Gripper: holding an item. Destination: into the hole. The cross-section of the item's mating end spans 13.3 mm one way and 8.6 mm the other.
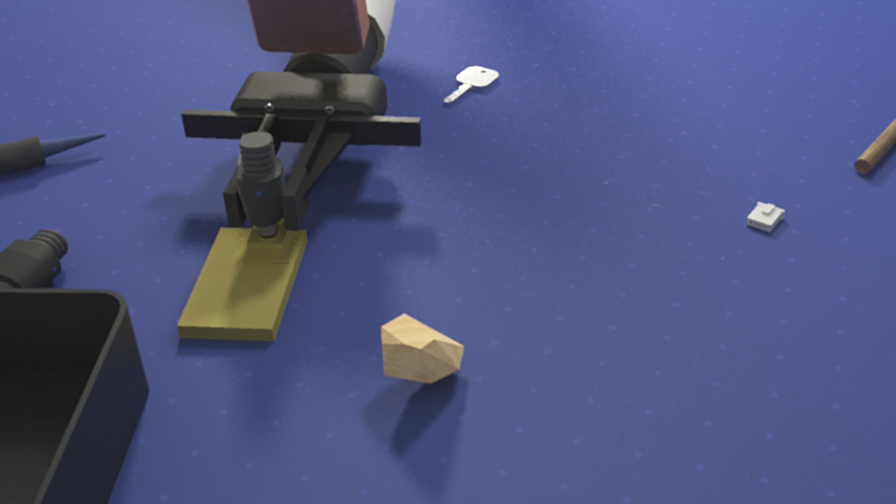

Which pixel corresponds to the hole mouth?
(269, 230)

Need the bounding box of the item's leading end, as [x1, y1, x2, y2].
[259, 223, 276, 236]

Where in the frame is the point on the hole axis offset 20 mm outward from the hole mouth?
(264, 197)

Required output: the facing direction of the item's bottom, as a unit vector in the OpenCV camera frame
[0.03, 0.85, 0.52]

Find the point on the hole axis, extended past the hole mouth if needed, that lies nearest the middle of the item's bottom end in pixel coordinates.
(268, 226)

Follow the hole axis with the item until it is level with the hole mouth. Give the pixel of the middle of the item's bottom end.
(268, 233)

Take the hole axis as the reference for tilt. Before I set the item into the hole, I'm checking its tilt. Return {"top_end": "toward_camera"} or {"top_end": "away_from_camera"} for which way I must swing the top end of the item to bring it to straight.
{"top_end": "toward_camera"}

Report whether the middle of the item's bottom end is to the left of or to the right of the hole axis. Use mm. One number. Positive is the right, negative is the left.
-0.7

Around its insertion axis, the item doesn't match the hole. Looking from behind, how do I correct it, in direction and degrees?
Clockwise by 9.7°

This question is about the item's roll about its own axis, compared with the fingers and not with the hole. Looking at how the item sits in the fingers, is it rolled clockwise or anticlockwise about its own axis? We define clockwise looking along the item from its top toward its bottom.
anticlockwise

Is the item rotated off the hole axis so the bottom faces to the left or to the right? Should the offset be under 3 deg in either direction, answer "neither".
neither
